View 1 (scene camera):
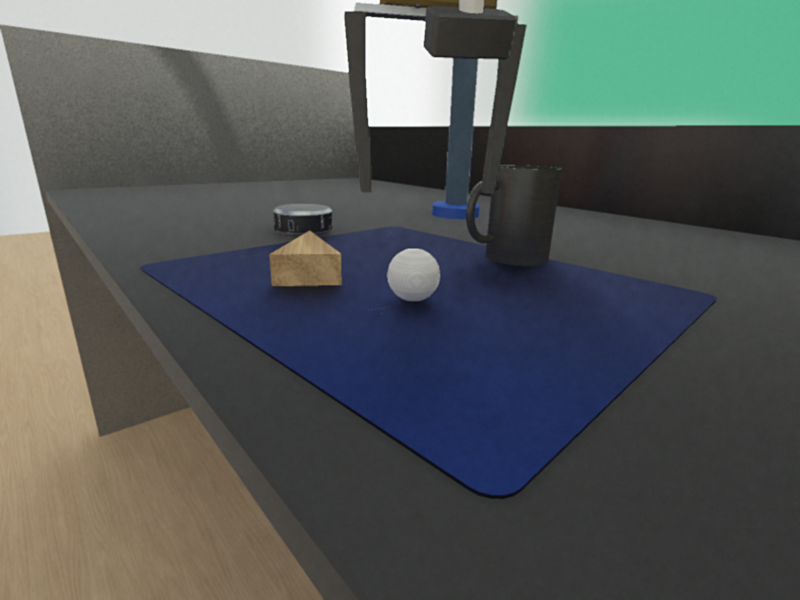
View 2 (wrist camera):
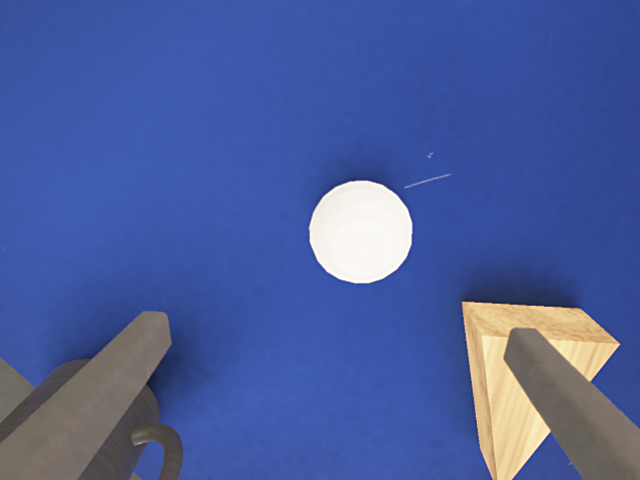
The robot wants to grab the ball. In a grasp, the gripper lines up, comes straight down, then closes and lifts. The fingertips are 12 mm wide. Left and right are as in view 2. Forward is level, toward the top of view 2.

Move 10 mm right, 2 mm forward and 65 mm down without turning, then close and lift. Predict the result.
It's held firmly, and lifts cleanly.

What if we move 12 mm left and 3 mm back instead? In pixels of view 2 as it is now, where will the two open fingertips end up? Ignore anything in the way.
(131, 338) and (461, 353)

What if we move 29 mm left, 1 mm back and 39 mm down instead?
(138, 270) and (387, 280)
